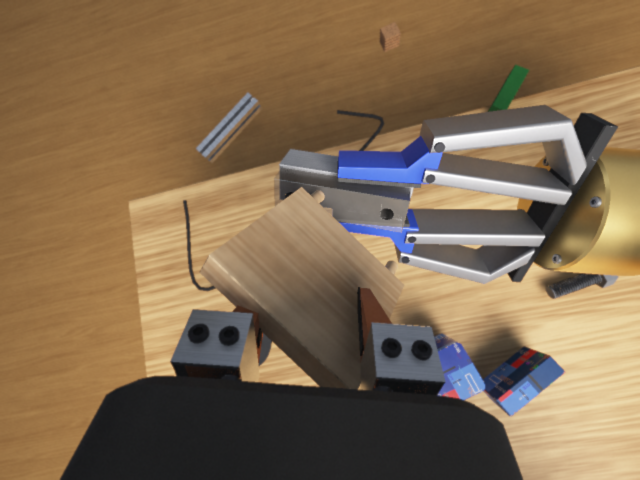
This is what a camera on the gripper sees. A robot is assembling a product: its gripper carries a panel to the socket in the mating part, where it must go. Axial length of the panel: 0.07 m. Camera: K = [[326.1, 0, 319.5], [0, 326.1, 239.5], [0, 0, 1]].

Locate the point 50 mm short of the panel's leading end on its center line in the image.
(304, 293)

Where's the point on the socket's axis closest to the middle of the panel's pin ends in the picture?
(334, 217)

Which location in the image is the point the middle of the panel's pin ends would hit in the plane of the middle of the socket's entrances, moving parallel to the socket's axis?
(358, 218)

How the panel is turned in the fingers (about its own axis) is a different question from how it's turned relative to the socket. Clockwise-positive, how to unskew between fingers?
-31.3°

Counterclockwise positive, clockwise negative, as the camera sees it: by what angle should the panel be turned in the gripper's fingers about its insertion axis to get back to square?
31.3°

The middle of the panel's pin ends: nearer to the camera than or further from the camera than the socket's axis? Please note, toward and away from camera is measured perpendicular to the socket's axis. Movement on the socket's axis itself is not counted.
Further

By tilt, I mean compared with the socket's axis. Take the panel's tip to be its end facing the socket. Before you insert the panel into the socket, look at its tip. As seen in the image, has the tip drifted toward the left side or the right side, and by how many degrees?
The right side, 15.2 degrees

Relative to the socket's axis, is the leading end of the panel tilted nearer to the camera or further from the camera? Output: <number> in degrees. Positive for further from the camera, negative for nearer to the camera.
1.1

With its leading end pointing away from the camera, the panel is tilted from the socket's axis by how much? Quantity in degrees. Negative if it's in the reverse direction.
1.1

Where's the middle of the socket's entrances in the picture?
(338, 206)

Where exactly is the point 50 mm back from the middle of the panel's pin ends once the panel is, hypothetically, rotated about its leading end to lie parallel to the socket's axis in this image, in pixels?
(338, 309)

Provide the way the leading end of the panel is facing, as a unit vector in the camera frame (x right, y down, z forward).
[0.46, -0.49, 0.75]

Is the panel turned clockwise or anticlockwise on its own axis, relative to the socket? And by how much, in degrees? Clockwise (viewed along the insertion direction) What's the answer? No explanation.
Clockwise, 30.3°

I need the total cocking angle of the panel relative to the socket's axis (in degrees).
15.3°
